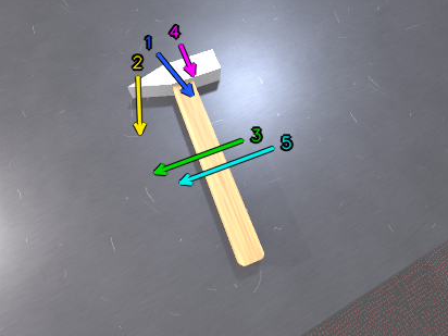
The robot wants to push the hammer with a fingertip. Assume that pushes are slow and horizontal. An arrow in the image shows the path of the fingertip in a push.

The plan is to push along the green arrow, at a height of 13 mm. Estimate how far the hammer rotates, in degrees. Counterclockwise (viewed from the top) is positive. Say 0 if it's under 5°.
-38

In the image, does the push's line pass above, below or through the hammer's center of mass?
Below it

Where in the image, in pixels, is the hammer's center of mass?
[185, 84]

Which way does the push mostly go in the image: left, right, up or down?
left
